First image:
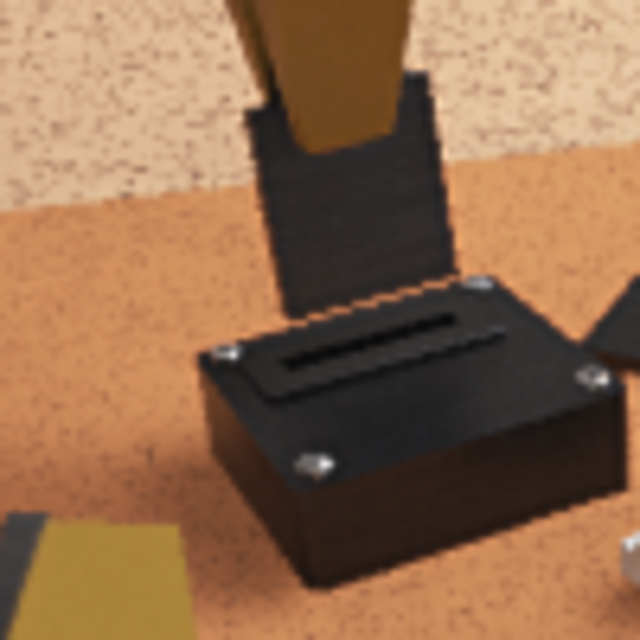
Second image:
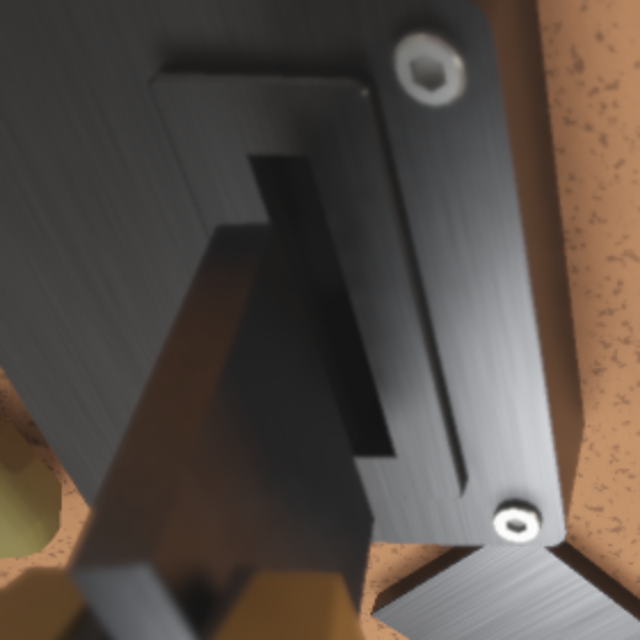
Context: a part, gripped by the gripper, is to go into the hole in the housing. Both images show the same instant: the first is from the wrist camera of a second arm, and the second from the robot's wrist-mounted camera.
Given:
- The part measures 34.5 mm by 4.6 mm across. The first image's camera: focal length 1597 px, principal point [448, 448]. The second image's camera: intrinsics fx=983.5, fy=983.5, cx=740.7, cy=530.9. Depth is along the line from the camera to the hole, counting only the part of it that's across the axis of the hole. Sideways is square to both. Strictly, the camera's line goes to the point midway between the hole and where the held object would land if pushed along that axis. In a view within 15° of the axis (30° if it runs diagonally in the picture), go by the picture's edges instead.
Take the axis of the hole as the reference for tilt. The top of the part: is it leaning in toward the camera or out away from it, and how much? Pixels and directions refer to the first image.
Out away from the camera, 8 degrees
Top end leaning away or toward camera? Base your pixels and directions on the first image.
away
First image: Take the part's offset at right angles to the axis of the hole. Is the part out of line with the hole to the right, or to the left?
right
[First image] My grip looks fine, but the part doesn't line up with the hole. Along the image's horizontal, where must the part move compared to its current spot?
To the left of it.
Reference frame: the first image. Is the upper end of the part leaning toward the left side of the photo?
Yes
